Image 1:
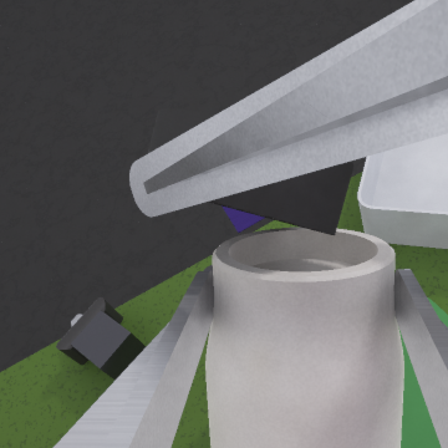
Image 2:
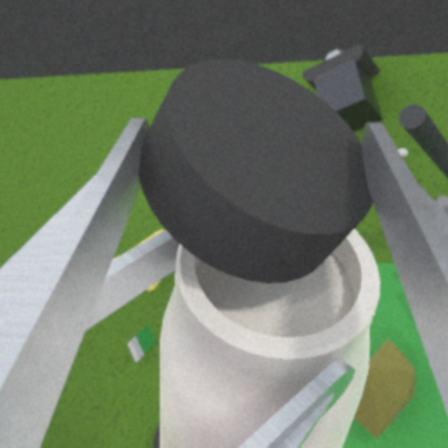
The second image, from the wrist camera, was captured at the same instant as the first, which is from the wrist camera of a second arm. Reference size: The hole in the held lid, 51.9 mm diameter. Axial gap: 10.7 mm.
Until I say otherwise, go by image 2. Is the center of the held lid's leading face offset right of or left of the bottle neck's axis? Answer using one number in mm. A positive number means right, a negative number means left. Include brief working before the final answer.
Leading end at (239, 188), bottle neck at (277, 262)
Gap along the axis ≈ 10.7 mm
Pushed straight on, it lands at (236, 216)
Its miss has a component of 47.3 px left
Scale that way ≈ 3.85 px/mm
Offset = 47.3 / 3.85 = 12.3 mm
Answer: -12.3

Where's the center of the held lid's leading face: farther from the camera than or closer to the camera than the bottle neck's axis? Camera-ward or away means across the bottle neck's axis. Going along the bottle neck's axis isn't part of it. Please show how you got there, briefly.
Image 2: leading end at (239, 188), bottle neck at (277, 262)
Image 1: leading end at (238, 210), bottle neck at (302, 248)
Let g be the gap along the axis, d the offset away from image 2's camera, and s the offset to the right in image 2
s ≈ -12.3 mm
In image 2 it looks 16.5 mm out along the axis: 0.64 g + 0.77 d + 0.05 s = 16.5
In image 1 it looks 10.9 mm out along the axis: 0.96 g + 0.21 d + 0.18 s = 10.9
Solving: g = 10.8 mm, d = 13.3 mm
Answer: farther
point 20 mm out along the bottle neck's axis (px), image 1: (302, 177)
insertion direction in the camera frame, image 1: [0.03, 0.95, 0.30]
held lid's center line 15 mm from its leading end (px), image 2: (265, 150)
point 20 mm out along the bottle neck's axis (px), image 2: (287, 206)
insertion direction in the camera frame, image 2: [-0.05, 0.80, 0.60]
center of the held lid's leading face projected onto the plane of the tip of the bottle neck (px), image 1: (240, 246)

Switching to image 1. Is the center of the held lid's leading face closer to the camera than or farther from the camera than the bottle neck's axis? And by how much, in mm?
farther, 3.3 mm

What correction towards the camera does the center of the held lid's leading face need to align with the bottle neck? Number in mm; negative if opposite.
3.3
